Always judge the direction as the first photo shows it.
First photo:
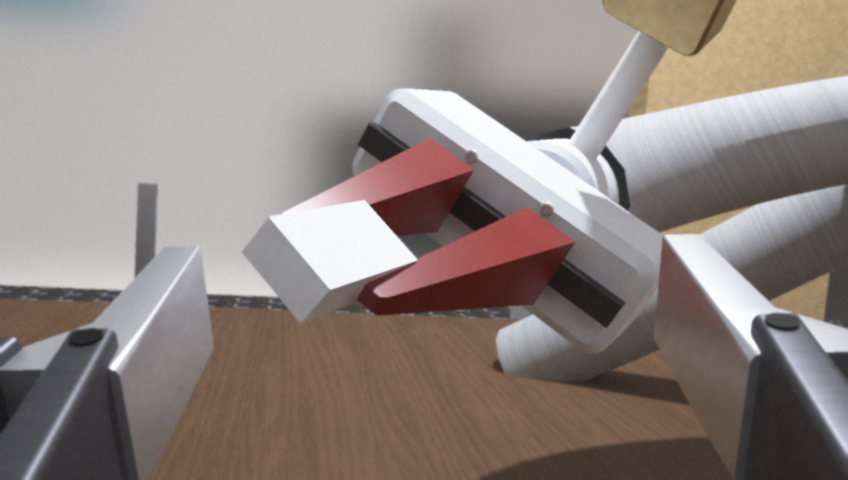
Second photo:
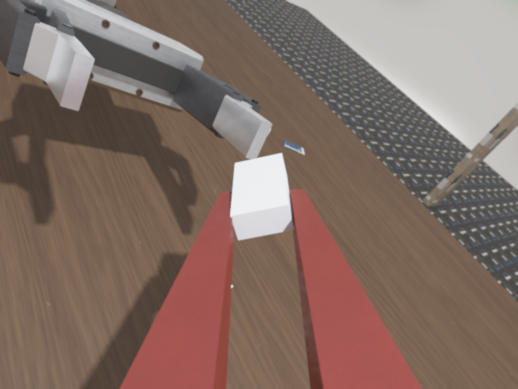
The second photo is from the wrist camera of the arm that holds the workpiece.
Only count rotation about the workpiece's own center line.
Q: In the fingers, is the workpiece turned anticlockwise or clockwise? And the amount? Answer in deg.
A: 12 degrees clockwise

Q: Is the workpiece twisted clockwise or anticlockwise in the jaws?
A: clockwise
